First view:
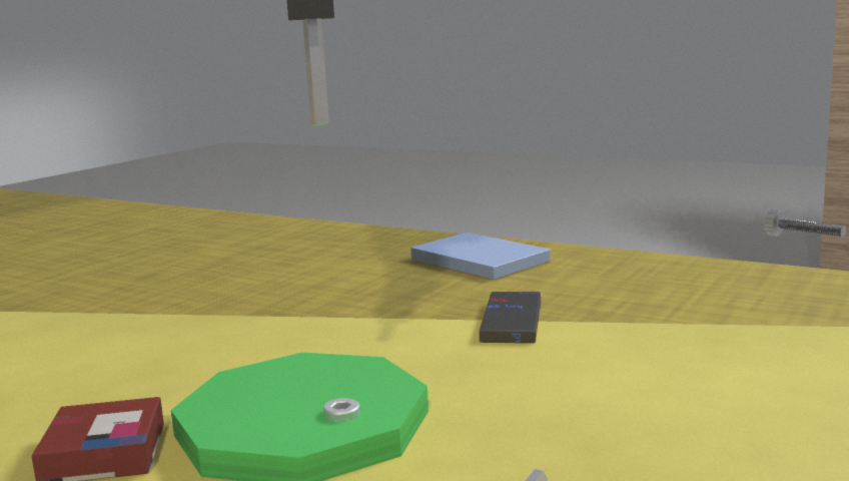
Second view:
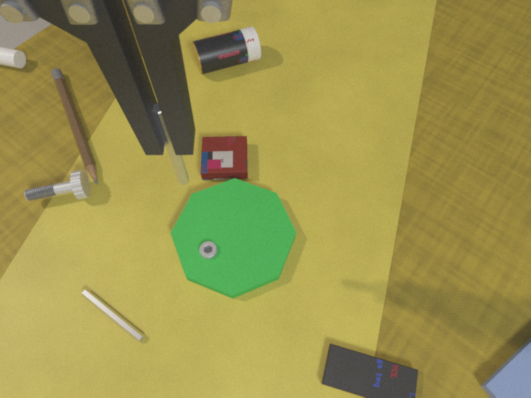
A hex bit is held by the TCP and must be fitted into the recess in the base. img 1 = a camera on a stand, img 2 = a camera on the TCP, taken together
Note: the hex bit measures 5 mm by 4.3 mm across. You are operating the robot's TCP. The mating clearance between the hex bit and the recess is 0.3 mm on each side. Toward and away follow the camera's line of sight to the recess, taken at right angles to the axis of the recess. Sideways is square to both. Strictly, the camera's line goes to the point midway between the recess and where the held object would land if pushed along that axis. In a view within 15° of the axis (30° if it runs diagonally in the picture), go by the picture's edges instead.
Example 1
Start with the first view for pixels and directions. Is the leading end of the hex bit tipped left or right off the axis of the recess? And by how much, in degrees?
0 degrees
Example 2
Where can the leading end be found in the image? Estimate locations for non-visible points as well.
(320, 124)
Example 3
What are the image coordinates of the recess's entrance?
(341, 405)
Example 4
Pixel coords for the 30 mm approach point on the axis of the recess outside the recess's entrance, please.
(333, 309)
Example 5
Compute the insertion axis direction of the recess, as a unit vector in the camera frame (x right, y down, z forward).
[0.05, 0.97, 0.24]
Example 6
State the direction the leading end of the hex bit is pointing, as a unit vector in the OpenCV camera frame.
[0.05, 0.97, 0.24]
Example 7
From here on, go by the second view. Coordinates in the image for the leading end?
(184, 180)
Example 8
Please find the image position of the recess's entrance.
(208, 249)
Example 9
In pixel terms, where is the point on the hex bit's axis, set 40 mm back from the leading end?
(164, 122)
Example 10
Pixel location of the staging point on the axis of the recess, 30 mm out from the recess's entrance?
(201, 229)
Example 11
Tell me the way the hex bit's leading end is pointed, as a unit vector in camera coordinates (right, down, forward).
[-0.01, 0.46, 0.89]
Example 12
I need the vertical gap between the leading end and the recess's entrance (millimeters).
84 mm
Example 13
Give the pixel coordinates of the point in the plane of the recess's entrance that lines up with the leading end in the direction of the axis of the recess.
(207, 249)
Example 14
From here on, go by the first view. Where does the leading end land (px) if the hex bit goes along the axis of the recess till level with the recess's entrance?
(341, 405)
